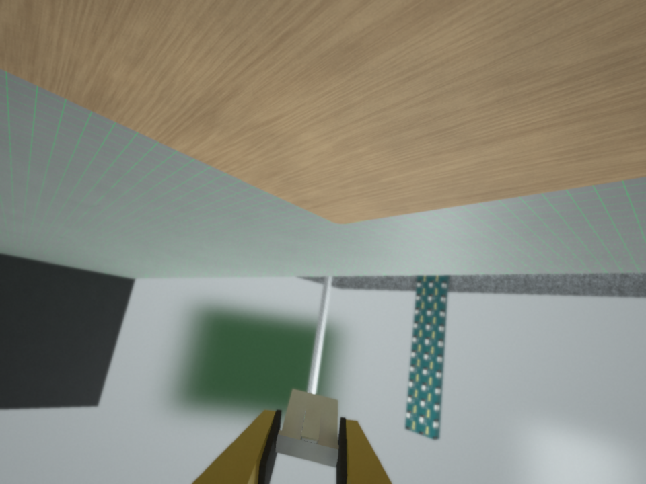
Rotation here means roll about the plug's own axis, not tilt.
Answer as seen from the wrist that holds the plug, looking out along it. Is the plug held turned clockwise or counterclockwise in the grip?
clockwise
